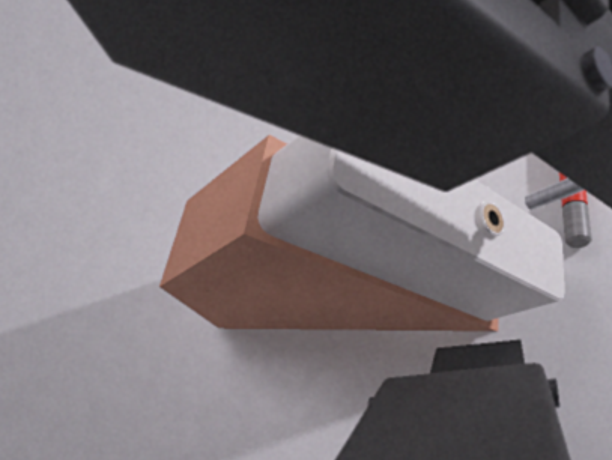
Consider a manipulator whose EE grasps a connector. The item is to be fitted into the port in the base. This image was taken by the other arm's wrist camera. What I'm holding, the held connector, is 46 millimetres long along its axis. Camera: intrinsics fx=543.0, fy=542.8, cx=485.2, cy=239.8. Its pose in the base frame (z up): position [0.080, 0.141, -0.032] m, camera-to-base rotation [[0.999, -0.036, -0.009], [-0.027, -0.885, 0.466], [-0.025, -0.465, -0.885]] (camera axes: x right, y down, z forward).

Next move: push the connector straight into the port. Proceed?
Yes. It's lined up and straight, so slide it straight in.
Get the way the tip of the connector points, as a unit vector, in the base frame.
[-0.76, 0.06, -0.65]
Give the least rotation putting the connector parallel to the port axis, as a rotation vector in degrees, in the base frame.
[-1, 0, 1]
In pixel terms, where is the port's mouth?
(493, 218)
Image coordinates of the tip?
(527, 203)
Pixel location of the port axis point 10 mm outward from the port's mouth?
(524, 205)
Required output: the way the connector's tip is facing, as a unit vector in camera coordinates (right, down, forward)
[-0.75, 0.27, 0.61]
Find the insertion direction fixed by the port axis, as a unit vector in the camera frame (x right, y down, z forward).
[-0.75, 0.30, 0.59]
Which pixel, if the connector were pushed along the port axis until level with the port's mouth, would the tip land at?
(493, 217)
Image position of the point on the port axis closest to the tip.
(527, 203)
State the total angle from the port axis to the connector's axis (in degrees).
1
